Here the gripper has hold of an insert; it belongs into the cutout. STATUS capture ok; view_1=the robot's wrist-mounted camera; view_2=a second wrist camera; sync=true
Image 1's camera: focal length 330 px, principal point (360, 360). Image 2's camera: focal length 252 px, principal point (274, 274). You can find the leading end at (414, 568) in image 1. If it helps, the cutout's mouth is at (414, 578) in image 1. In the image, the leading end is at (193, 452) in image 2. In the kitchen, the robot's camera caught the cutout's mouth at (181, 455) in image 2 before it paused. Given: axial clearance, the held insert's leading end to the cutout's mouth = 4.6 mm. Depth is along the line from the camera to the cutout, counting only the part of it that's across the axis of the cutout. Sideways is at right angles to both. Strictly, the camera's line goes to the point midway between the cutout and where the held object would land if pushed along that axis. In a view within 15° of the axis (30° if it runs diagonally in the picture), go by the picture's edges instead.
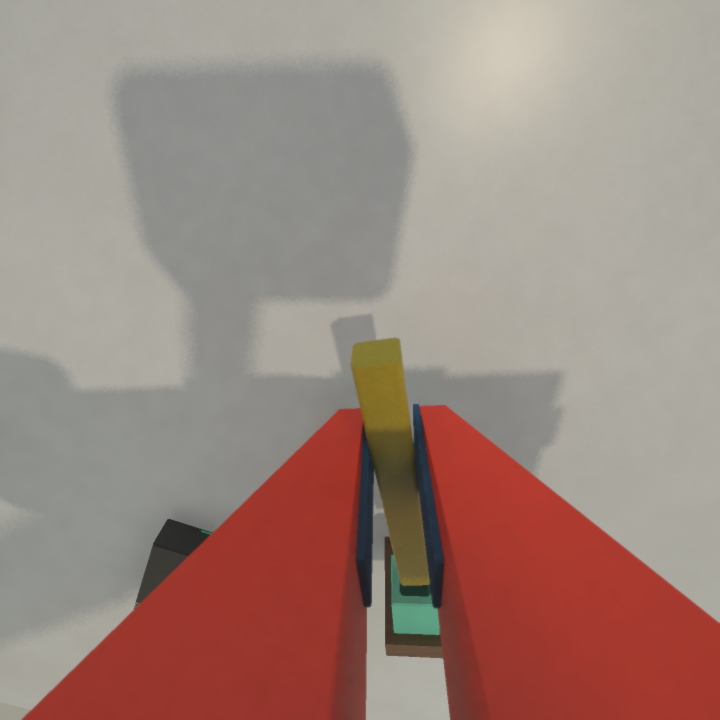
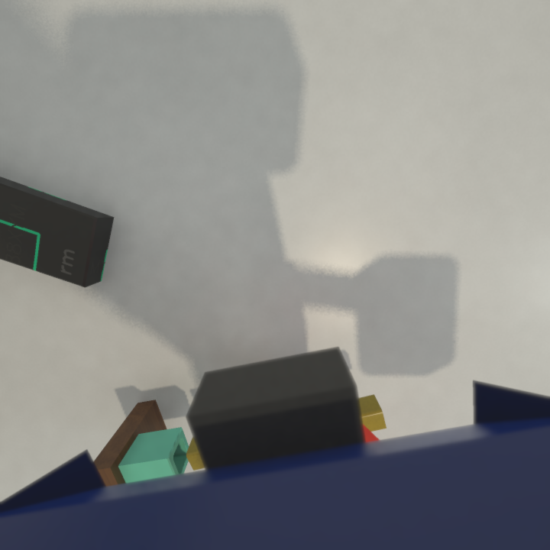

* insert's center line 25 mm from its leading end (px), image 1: (403, 510)
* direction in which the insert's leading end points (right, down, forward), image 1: [0.17, 0.84, 0.52]
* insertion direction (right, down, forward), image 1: [0.09, 0.85, 0.53]
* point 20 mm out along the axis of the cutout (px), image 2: (236, 446)
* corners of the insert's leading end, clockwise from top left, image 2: (193, 435), (201, 451), (194, 472), (185, 455)
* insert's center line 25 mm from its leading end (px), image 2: (262, 437)
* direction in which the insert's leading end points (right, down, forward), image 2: [-0.96, 0.28, 0.10]
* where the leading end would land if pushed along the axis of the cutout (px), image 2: (181, 454)
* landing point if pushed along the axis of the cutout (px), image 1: (414, 577)
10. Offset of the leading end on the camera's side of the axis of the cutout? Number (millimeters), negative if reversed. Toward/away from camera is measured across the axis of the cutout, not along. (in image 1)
0
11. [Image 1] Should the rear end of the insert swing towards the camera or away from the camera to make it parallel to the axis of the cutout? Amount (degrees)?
1° away
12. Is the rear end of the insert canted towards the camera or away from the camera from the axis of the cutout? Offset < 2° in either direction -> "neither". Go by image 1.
neither
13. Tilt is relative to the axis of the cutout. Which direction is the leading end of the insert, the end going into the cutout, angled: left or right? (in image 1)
right
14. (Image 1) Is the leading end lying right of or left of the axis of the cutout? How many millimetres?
0 mm
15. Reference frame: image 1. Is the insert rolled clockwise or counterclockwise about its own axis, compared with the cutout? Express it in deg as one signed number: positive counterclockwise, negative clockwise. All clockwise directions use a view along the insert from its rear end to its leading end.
1
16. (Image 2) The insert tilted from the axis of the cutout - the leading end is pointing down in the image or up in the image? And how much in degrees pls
3° down
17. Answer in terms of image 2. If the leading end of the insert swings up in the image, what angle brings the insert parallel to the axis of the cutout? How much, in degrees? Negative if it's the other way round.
3
